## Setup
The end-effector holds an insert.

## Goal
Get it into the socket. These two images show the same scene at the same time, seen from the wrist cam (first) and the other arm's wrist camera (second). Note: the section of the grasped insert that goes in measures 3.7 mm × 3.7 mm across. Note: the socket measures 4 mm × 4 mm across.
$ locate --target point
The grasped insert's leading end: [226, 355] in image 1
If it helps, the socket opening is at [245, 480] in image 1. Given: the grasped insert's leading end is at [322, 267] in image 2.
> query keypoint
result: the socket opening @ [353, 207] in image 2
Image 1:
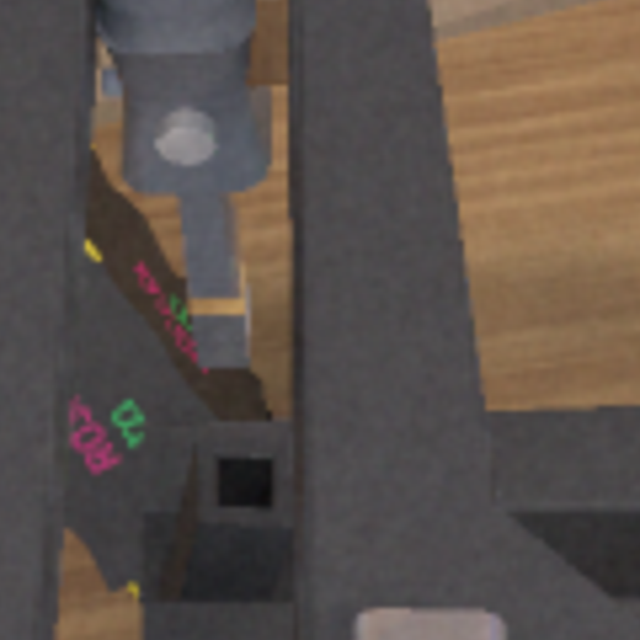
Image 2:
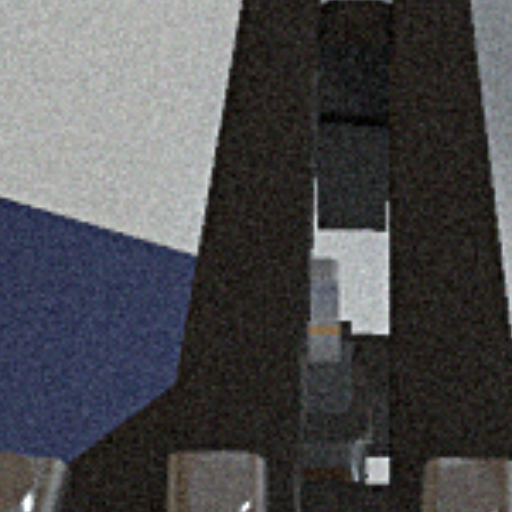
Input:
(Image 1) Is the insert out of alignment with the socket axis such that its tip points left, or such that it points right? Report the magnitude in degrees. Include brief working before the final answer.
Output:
Tip at [226, 355]
30 mm back along its center line: [190, 85]
If it were straight, that would be at [295, 87]
The difference has a component of 101.9 px left
At about 15.52 px/mm, that's 101.9 / 15.52 = 6.6 mm
Its back end leans asin(6.6 / 30) = 13° that way, so its tip points right
Answer: 13° right
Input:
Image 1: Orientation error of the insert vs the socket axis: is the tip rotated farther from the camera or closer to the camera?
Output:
Farther
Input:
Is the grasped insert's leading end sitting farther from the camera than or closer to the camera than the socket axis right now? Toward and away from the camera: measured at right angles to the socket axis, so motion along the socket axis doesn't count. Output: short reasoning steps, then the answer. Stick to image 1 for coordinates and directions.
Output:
Image 1: tip at [226, 355], socket at [245, 480]
Image 2: tip at [322, 267], socket at [353, 207]
Let g be the gap along the axis, d the offset away from image 1's camera, and s the offset to the right in image 1
s ≈ -3.7 mm
In image 1 it looks 7.6 mm out along the axis: 0.54 g + 0.84 d + 0.01 s = 7.6
In image 2 it looks 6.1 mm out along the axis: 0.76 g + 0.16 d + 0.63 s = 6.1
Solving: g = 10.6 mm, d = 2.3 mm
Answer: Farther
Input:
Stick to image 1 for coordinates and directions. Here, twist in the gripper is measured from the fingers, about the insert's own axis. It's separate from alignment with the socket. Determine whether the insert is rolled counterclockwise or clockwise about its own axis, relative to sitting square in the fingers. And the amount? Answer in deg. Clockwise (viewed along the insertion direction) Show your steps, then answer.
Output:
Across its tip, its midline runs from [211, 356] to [240, 355]
Square in the fingers, that would run from [211, 356] to [240, 355]
So it's rolled about 0°
Answer: 0°
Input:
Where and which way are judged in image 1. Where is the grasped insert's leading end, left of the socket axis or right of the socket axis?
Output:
Left
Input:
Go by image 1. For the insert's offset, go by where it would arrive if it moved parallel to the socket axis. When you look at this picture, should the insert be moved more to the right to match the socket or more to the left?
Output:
right
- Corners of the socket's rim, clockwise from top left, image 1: [218, 453], [271, 457], [273, 507], [219, 503]
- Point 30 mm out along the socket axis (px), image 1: [315, 231]
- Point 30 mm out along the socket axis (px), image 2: [350, 426]
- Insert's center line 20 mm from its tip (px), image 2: [322, 373]
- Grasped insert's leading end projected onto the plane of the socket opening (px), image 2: [322, 186]
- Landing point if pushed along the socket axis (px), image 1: [204, 438]
